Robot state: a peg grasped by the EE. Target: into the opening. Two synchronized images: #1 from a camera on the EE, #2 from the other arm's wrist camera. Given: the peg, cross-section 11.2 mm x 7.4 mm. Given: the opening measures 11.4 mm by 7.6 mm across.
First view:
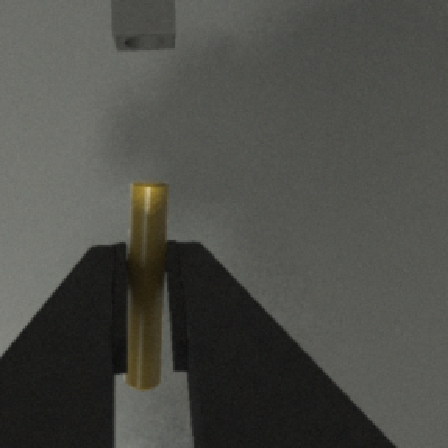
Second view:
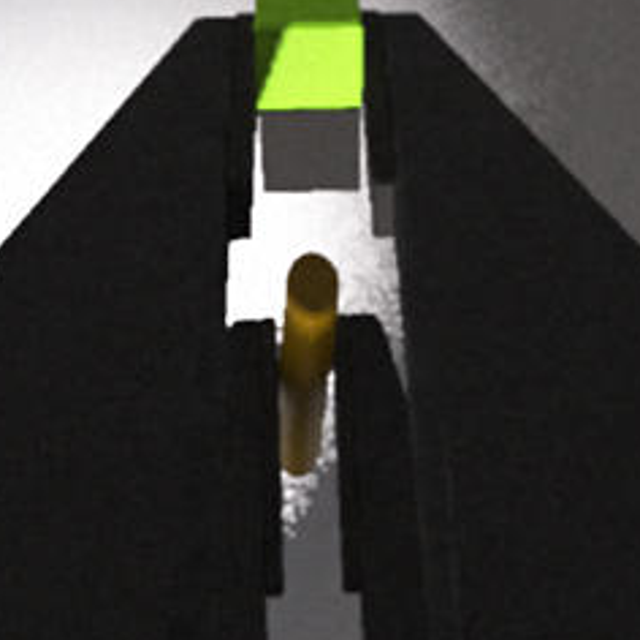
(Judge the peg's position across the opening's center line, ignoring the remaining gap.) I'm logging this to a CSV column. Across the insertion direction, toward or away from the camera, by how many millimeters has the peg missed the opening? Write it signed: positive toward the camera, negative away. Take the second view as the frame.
-4.2

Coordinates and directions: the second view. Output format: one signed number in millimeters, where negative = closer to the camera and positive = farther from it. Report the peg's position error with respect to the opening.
4.2

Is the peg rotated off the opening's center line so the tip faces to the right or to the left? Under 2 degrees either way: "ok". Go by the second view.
right

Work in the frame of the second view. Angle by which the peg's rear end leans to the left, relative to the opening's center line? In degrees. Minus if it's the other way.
4

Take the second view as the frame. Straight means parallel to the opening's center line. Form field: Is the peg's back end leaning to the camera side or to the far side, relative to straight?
The back end leans 8° to the far side.

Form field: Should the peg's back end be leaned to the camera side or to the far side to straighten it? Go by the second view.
The back end should be leaned 8° to the camera side.

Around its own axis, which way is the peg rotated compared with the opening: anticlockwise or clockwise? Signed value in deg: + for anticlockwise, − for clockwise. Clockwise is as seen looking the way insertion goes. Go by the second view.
-1

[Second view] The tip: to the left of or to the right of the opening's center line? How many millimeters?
left, 0.1 mm
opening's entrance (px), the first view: (144, 42)
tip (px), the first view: (149, 180)
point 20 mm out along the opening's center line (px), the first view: (149, 149)
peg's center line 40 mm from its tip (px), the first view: (142, 379)
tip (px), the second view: (313, 281)
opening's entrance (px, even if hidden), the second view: (310, 152)
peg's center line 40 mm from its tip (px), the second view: (296, 444)
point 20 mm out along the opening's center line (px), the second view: (313, 273)
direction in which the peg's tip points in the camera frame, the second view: [0.08, -0.72, -0.69]
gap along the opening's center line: 25.7 mm
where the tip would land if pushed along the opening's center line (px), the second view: (309, 129)
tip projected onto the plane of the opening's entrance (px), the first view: (144, 47)

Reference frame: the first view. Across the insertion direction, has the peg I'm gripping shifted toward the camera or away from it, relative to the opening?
It has shifted away from the camera.

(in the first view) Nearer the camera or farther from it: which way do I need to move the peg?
Nearer the camera.
